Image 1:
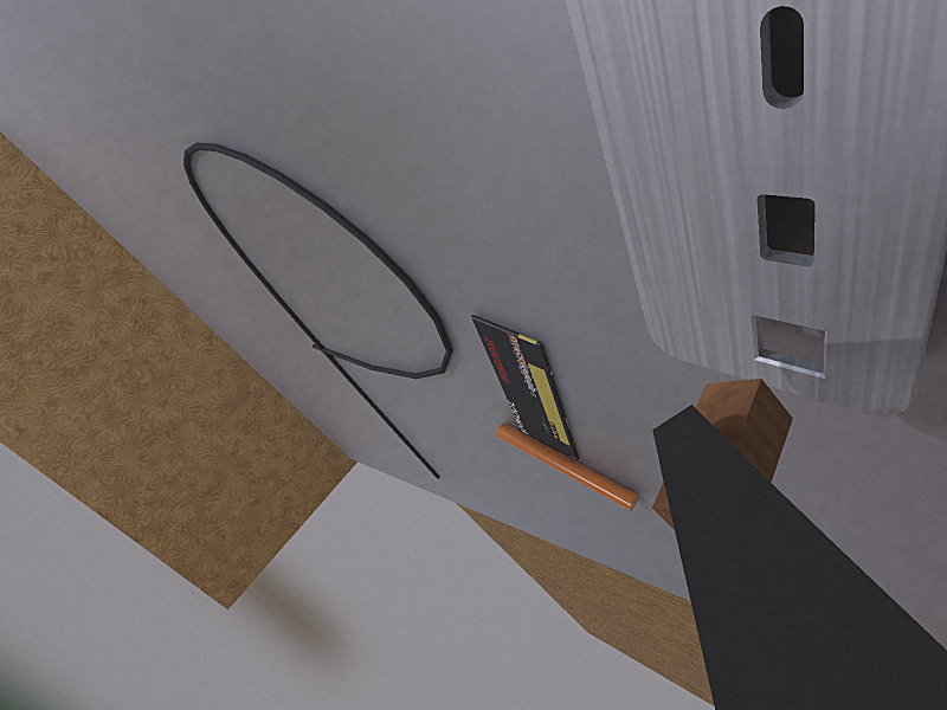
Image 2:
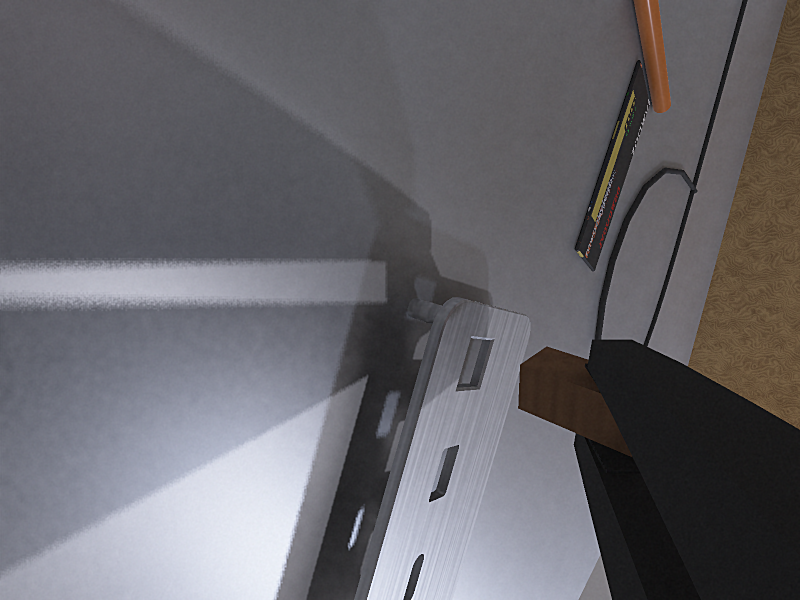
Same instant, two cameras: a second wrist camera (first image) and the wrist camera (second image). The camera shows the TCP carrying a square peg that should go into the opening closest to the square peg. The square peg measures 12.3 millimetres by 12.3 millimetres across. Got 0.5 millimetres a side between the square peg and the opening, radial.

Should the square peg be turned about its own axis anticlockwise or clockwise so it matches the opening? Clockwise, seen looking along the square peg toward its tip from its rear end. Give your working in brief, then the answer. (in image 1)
Across its tip, its midline runs from (721, 402) to (777, 398)
Matched to the opening, that would run from (717, 394) to (781, 407)
So it's rolled about 26° anticlockwise
So: clockwise

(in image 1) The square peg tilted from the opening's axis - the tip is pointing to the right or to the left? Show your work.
Tip at (748, 400)
10 mm back along its center line: (733, 440)
If it were straight, that would be at (726, 437)
The difference has a component of 7.2 px to the right
At about 5.56 px/mm, that's 7.2 / 5.56 = 1.3 mm
Its rear end leans asin(1.3 / 10) = 7° that way, so its tip points to the left
So: left

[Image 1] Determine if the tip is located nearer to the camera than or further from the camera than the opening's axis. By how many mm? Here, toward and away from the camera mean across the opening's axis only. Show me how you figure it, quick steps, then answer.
Image 1: tip at (748, 400), opening at (788, 346)
Image 2: tip at (532, 377), opening at (475, 363)
Let g be the gap along the axis, d the offset away from image 1's camera, and s the offset to the right in image 1
s ≈ -1.2 mm
In image 1 it looks 13.0 mm out along the axis: 0.79 g + 0.61 d = 13.0
In image 2 it looks -1.8 mm across the axis (down is positive): -0.98 d - 0.19 s = -1.8
Solving: g = 14.9 mm, d = 2.1 mm
So: further, 2.1 mm
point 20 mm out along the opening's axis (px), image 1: (745, 418)
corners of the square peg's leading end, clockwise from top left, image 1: (706, 383), (761, 378), (793, 418), (736, 420)
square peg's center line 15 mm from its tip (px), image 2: (590, 398)
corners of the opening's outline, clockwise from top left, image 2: (471, 338), (493, 341), (479, 387), (457, 388)
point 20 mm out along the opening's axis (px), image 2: (548, 390)
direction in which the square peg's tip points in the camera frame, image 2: [-0.71, -0.22, 0.67]
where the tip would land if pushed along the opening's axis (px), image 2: (480, 358)
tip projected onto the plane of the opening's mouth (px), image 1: (779, 349)

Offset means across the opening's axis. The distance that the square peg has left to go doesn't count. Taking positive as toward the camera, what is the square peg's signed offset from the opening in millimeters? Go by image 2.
-1.6 mm

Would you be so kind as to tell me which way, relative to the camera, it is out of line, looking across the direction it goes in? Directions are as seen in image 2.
Away from the camera
